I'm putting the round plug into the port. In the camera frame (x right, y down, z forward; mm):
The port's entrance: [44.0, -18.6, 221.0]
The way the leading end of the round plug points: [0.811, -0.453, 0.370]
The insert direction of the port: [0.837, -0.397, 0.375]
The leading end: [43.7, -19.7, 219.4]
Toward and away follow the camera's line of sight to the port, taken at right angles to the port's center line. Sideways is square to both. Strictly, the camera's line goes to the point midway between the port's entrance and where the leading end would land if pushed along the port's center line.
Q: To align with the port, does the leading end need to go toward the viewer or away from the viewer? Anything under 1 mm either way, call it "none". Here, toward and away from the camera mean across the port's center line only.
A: Away

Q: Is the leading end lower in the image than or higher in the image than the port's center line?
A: Higher

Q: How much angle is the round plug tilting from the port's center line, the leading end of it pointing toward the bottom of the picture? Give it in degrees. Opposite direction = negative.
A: -4
